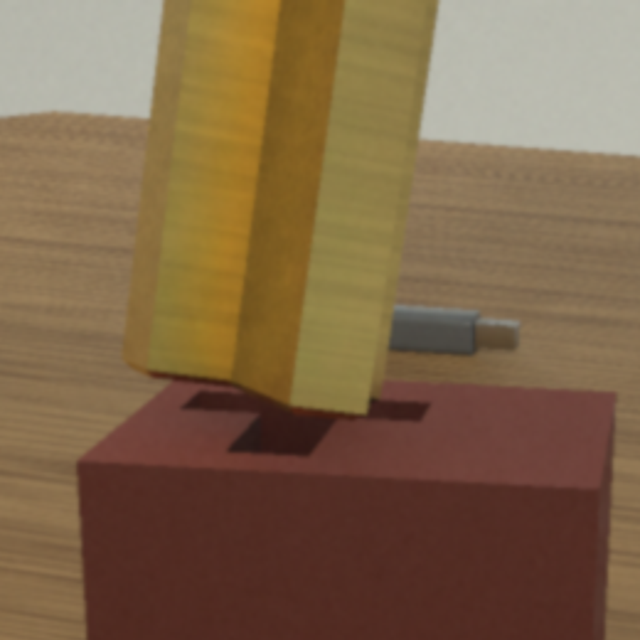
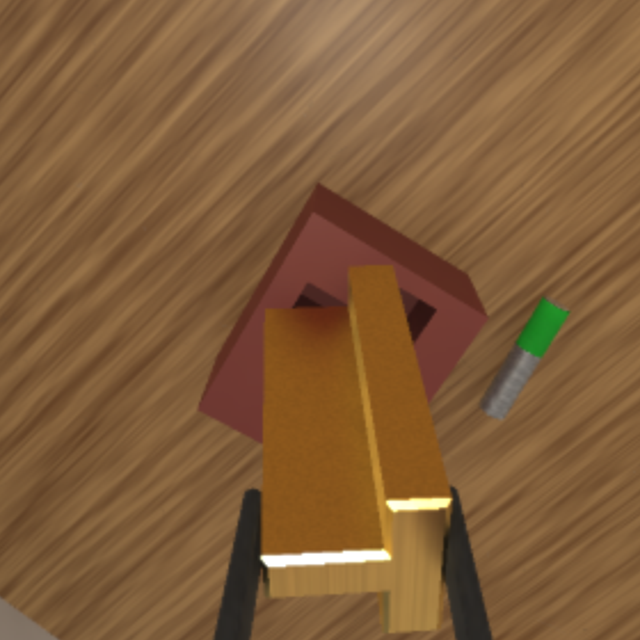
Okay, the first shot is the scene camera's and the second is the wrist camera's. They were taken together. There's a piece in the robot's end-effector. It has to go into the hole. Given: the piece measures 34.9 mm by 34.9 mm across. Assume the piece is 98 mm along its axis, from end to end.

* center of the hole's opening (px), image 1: [292, 423]
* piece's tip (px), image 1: [280, 398]
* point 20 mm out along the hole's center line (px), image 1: [290, 283]
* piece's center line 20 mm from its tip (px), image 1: [299, 253]
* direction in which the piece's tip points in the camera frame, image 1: [-0.17, 0.96, 0.22]
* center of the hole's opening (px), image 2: [351, 329]
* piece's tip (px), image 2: [328, 321]
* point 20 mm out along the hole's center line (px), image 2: [351, 354]
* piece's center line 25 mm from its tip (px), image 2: [333, 369]
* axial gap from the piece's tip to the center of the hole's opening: 5.3 mm
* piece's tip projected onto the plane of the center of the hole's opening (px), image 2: [329, 316]
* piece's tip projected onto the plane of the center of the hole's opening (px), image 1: [280, 436]

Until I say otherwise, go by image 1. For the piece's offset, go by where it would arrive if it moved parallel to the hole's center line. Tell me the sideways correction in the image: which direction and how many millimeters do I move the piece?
Right, 1.7 mm

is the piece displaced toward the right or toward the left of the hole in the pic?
toward the left

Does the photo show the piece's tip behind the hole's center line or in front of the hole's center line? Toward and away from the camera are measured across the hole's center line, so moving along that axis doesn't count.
in front

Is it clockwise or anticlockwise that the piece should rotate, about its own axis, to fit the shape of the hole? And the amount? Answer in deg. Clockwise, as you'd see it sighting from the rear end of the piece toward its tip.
32° clockwise

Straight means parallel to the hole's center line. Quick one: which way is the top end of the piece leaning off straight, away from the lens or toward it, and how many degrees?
Away from the lens, 7°

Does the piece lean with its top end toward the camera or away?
away

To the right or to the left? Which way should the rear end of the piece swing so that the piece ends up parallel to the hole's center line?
left

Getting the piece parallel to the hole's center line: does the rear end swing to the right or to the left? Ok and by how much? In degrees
9° left

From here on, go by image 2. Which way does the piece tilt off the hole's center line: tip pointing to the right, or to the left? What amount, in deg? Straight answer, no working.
4° left

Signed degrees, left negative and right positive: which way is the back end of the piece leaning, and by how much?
+4°
